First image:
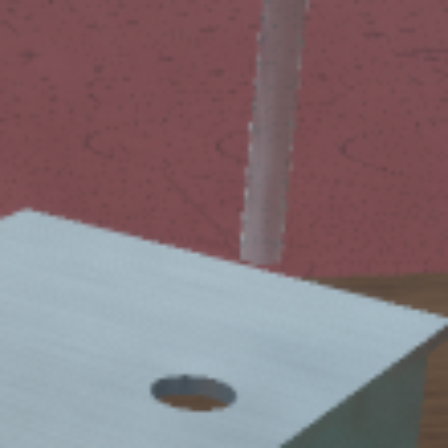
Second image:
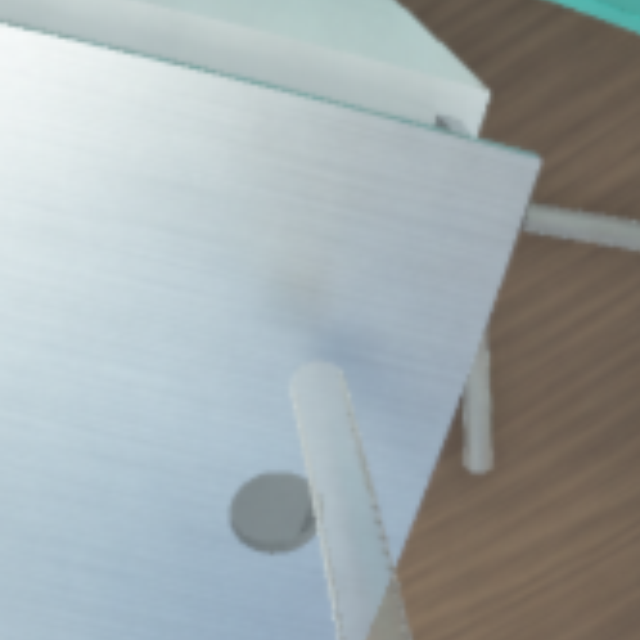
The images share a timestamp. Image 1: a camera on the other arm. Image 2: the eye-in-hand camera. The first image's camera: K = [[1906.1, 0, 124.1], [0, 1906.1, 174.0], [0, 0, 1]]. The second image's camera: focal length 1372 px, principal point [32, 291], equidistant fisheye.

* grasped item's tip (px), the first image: [260, 255]
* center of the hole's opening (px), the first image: [193, 392]
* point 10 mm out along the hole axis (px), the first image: [199, 320]
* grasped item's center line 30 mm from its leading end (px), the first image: [280, 51]
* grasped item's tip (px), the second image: [317, 384]
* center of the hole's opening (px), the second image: [276, 513]
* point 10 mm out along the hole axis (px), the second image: [282, 558]
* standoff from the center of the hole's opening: 12.2 mm
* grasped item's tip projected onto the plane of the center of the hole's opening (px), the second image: [306, 338]
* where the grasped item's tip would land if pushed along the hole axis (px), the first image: [252, 337]
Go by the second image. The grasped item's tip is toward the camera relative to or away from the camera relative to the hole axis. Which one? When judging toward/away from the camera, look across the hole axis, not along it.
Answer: toward
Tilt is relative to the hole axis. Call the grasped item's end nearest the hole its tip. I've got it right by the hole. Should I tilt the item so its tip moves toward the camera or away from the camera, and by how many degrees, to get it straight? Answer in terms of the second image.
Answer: Tip away from the camera, 7°
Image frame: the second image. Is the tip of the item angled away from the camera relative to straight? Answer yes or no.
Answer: no
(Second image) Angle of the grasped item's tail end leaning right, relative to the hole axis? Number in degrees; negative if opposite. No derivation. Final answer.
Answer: 0
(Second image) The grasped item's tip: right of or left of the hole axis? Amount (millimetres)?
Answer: right, 7.0 mm
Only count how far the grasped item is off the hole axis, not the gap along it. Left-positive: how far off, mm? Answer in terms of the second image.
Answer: -7.0 mm
